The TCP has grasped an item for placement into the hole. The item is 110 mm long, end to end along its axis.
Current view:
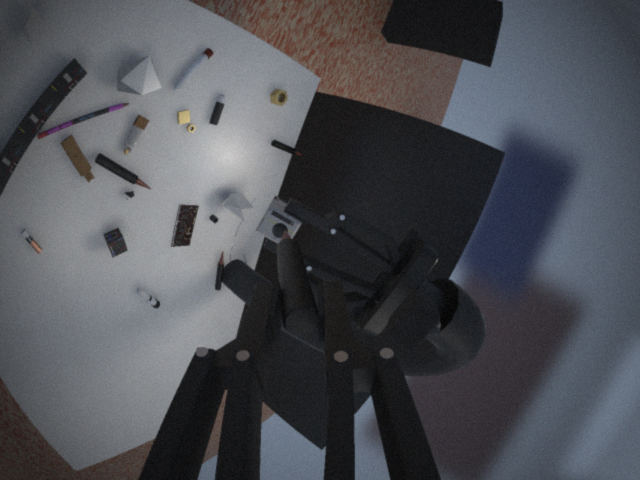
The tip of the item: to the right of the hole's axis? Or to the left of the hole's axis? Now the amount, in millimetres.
4.4 mm right
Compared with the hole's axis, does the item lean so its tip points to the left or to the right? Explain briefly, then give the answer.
Tip at [285, 231]
50 mm back along its center line: [290, 259]
If it were straight, that would be at [279, 257]
The difference has a component of 10.4 px to the right
At about 1.65 px/mm, that's 10.4 / 1.65 = 6.3 mm
Its back end leans asin(6.3 / 50) = 7° that way, so its tip points to the left
So: left
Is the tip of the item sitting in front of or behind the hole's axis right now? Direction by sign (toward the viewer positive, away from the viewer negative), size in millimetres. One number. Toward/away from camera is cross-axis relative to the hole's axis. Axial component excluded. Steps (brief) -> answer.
Tip at [285, 231], hole at [279, 230]
Gap along the axis ≈ 24.5 mm
Pushed straight in, it lands at [287, 223]
Its miss has a component of 9.1 px toward the viewer
Scale that way ≈ 1.1 px/mm
Offset = 9.1 / 1.1 = 8.3 mm
So: +8.3
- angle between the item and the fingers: 11 degrees
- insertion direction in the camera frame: [-0.05, -0.31, 0.95]
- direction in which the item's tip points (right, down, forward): [-0.18, -0.33, 0.93]
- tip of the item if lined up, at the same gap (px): [277, 240]
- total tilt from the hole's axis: 7 degrees
